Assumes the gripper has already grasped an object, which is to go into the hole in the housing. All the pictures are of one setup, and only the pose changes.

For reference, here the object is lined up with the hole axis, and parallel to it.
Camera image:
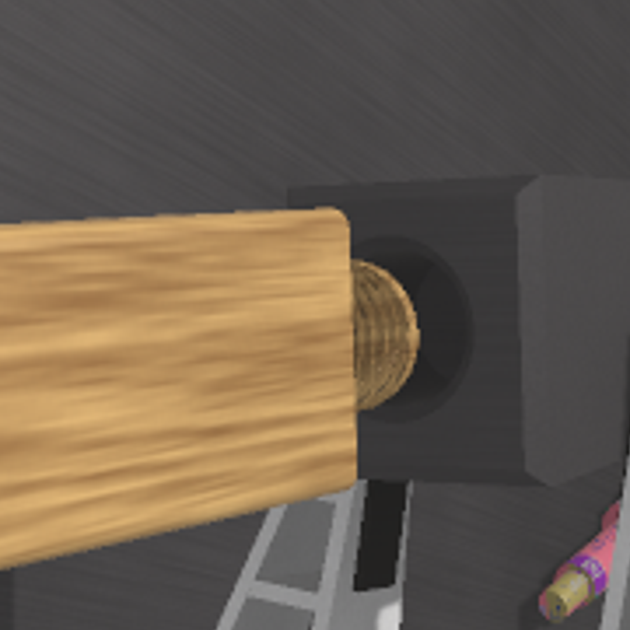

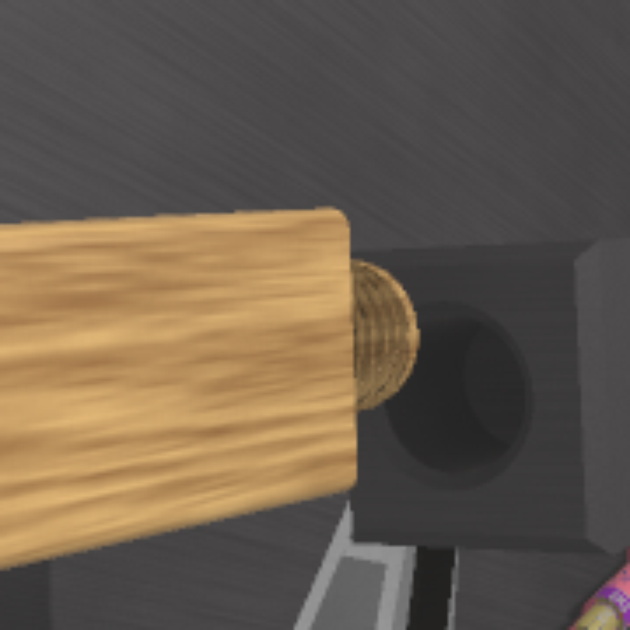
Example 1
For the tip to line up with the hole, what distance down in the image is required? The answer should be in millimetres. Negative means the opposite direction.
8.2
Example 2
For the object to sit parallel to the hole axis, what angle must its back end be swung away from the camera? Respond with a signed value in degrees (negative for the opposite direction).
0
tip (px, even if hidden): (354,334)
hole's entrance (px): (446,396)
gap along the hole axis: 8.6 mm

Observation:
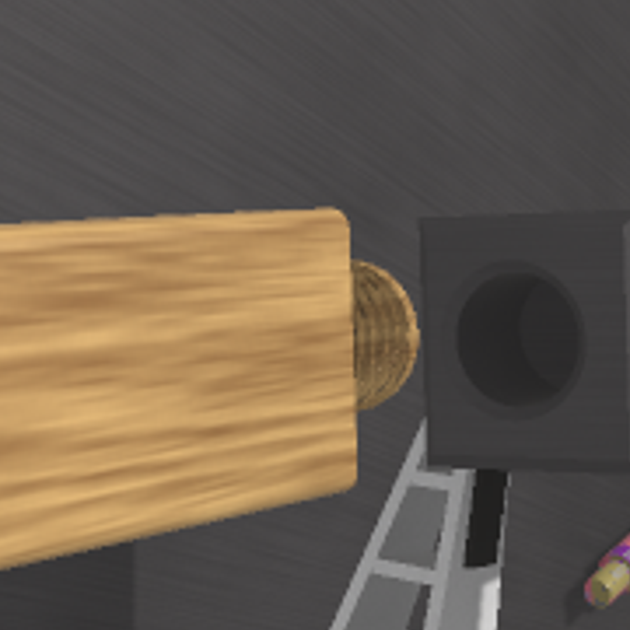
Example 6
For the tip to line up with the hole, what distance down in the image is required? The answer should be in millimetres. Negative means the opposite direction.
3.4
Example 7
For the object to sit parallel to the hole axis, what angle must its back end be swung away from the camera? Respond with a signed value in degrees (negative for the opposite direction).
0
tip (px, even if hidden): (354,334)
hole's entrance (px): (511,340)
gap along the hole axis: 38.5 mm

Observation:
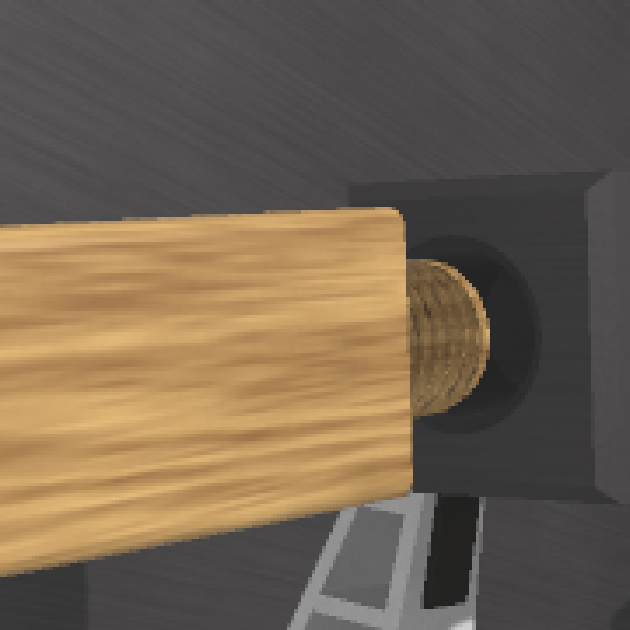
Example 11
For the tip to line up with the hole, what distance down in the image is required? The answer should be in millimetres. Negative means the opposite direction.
0.3
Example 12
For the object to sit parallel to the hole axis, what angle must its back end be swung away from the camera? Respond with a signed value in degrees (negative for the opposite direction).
-2
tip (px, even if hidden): (427,335)
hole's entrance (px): (453,335)
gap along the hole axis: 2.0 mm
